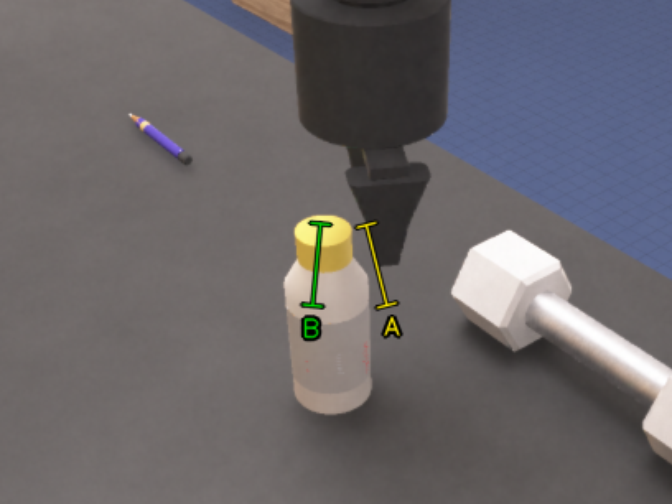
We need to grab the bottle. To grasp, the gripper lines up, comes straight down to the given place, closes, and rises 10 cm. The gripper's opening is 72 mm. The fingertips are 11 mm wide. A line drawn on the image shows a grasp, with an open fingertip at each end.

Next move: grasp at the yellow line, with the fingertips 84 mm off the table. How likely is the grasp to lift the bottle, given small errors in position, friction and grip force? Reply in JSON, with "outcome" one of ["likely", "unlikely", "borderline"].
{"outcome": "unlikely"}
